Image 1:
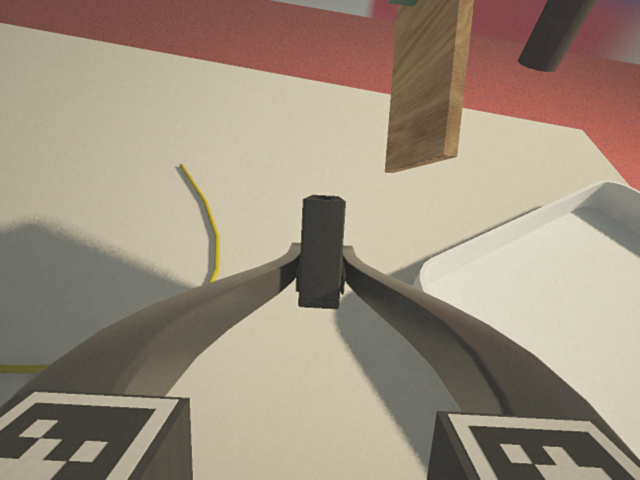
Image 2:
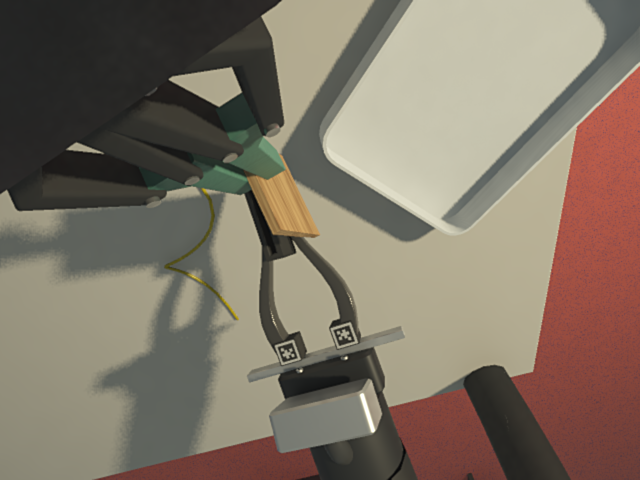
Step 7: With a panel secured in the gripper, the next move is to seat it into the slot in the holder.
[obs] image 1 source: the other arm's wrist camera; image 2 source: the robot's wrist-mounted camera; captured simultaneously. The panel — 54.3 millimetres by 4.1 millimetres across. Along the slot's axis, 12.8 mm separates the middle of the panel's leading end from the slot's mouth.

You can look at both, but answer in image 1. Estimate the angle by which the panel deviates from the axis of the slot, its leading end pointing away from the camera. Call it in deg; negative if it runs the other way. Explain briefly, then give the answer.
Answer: Leading end at (412, 166)
50 mm back along its center line: (425, 20)
If it were straight, that would be at (427, 16)
The difference has a component of 3.6 px away from the camera
At about 1.65 px/mm, that's 3.6 / 1.65 = 2.2 mm
Its tail end leans asin(2.2 / 50) = 3° that way, so its leading end points toward the camera
So: -3

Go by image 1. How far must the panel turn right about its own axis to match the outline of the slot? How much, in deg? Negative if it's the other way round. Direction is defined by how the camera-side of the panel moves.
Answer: -7

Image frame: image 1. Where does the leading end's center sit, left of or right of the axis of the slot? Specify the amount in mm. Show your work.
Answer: Leading end at (412, 166), slot at (325, 197)
Gap along the axis ≈ 12.8 mm
Pushed straight in, it lands at (408, 201)
Its miss has a component of 83.9 px right
Scale that way ≈ 2.7 px/mm
Offset = 83.9 / 2.7 = 31.1 mm
So: 31.1 mm right
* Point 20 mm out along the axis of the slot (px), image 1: (328, 141)
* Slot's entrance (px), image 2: (260, 214)
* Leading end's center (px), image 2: (298, 196)
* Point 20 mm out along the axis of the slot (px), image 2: (247, 213)
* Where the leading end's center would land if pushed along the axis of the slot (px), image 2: (303, 198)

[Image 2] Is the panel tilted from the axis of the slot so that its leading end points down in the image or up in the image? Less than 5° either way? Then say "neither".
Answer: neither
